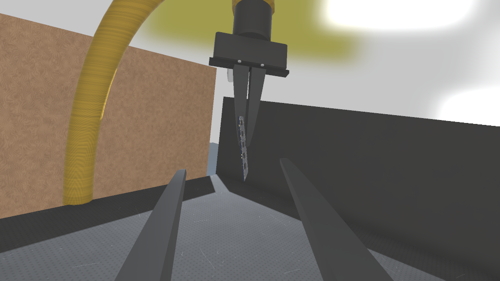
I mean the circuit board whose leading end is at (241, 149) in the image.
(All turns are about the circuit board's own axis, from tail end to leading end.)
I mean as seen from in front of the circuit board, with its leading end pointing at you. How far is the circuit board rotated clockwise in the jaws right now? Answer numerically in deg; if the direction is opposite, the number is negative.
-11
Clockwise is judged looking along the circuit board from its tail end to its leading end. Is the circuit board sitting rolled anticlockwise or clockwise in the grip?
clockwise
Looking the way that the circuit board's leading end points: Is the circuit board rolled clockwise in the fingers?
yes
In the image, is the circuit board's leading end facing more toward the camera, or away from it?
toward
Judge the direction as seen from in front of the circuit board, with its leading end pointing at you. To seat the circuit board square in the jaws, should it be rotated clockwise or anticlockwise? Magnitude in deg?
clockwise, 11°
